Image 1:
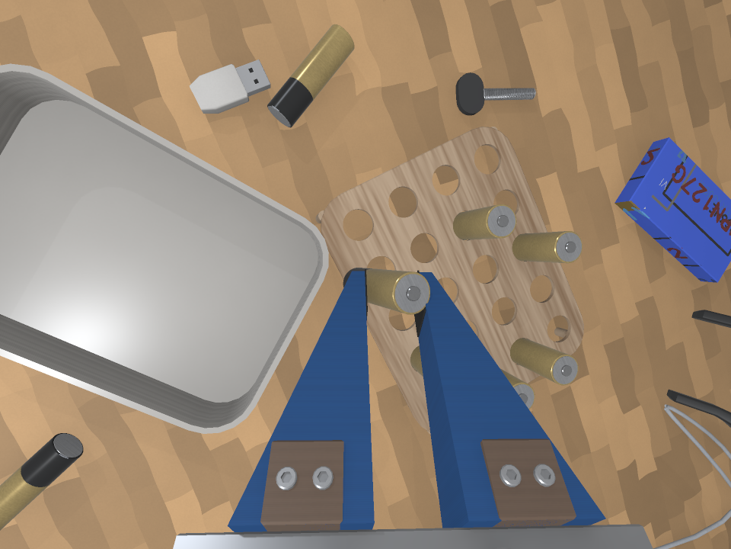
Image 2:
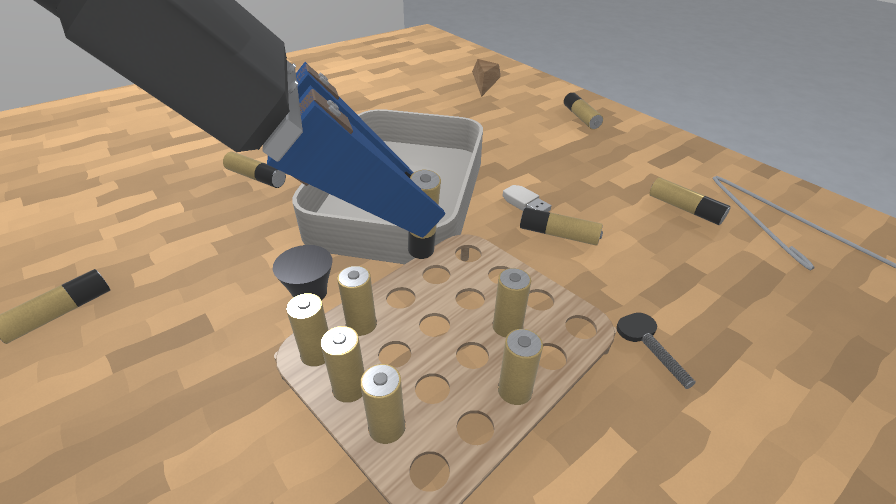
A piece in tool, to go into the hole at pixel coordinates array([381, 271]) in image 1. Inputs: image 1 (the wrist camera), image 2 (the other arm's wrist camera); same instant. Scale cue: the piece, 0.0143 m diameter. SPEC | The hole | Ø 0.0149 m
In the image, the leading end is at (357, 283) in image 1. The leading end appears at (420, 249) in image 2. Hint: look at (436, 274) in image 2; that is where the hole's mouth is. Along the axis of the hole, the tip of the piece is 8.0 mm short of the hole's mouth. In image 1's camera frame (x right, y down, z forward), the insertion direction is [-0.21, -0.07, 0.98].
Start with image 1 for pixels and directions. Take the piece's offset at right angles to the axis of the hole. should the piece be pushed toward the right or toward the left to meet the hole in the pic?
toward the right
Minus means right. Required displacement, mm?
-13.2 mm
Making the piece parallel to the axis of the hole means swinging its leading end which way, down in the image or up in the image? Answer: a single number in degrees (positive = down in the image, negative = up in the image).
-1
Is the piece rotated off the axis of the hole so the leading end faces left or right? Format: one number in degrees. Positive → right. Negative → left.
-10
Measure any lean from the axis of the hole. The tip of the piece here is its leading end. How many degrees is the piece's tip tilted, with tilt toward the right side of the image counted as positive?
-10°
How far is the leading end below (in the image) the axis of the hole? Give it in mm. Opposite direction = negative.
4.7
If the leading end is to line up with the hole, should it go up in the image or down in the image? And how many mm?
Up, 4.7 mm
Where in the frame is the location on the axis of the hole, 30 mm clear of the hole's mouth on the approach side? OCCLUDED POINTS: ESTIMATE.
(400, 275)
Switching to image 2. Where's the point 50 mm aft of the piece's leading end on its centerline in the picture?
(425, 179)
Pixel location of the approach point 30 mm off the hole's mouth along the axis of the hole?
(436, 229)
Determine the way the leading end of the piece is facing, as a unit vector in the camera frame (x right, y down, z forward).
[-0.08, 0.63, 0.77]
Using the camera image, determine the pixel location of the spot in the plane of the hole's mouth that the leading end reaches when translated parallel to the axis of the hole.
(421, 260)
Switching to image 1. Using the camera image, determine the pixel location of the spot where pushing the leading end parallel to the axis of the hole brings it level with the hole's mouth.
(354, 281)
